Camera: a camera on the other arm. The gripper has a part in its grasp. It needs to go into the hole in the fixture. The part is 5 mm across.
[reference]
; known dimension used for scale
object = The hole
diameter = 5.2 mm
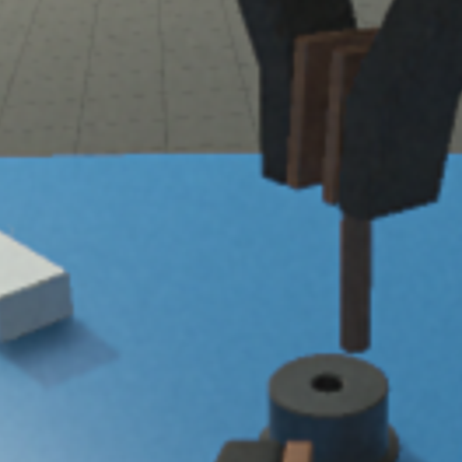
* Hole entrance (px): [328, 382]
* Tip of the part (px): [354, 345]
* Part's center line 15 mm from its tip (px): [356, 261]
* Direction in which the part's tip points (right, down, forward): [-0.01, 0.83, 0.55]
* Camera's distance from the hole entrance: 19.6 cm
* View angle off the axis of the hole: 58.5 deg
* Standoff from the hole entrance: 6.7 mm
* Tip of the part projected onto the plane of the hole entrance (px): [354, 381]
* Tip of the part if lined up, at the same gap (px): [328, 346]
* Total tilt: 1.1 deg
